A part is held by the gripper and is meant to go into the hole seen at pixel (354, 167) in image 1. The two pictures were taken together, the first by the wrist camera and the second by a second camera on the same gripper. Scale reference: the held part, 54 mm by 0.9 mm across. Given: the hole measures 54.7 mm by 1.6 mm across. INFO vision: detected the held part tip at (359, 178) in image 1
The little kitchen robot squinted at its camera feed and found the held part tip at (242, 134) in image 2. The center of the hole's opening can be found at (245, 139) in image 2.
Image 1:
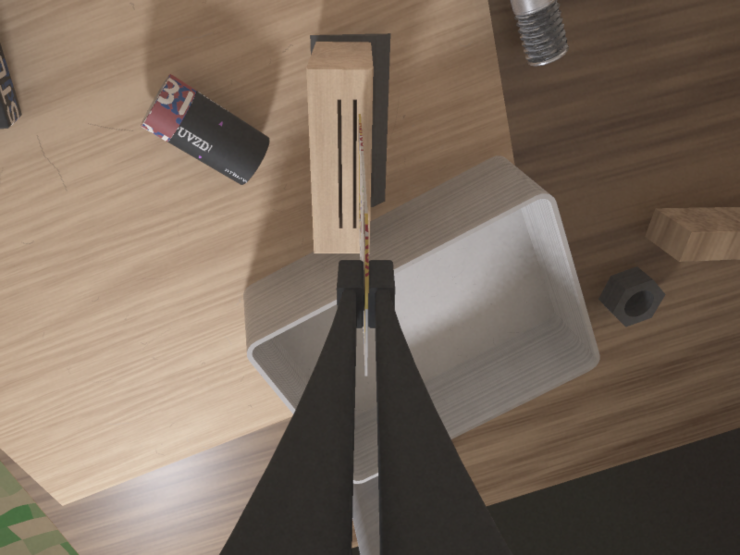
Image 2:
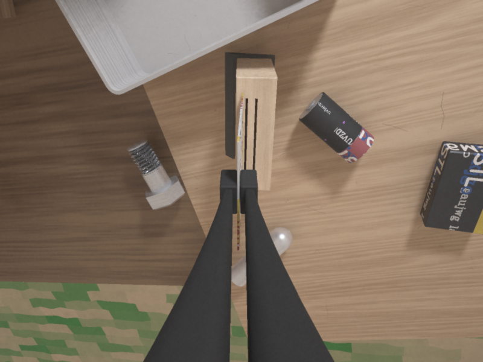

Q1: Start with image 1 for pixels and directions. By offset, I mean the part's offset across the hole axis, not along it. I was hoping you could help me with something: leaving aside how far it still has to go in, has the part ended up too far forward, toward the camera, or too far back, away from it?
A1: back
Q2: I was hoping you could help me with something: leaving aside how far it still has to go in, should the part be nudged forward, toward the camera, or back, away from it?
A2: forward
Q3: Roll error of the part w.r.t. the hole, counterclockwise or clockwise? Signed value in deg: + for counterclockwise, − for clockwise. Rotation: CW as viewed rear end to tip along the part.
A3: 0.8
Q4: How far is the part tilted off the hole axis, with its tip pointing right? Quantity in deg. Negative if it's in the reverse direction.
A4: -1.4
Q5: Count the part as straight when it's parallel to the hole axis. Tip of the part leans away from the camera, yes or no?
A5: No
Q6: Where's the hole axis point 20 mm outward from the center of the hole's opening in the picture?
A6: (354, 187)
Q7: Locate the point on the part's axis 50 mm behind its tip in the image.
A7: (363, 242)
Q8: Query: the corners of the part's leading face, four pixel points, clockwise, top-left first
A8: (358, 117), (360, 117), (361, 233), (359, 233)
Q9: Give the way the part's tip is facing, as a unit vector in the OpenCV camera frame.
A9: [-0.03, -0.58, 0.82]
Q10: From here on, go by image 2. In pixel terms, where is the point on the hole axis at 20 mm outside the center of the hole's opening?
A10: (246, 152)
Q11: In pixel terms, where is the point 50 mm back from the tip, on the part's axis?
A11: (240, 166)
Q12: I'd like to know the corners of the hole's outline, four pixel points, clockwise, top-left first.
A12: (245, 99), (248, 99), (246, 175), (243, 175)
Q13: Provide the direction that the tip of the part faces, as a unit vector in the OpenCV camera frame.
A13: [0.03, -0.45, 0.89]
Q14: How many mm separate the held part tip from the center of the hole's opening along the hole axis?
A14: 2 mm
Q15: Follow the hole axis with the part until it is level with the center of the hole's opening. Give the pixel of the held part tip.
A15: (242, 133)
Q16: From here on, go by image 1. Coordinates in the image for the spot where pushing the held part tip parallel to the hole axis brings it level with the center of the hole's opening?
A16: (359, 177)
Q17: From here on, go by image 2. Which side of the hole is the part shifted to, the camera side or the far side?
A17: The camera side, 4 mm.
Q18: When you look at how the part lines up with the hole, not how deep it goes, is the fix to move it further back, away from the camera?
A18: Yes
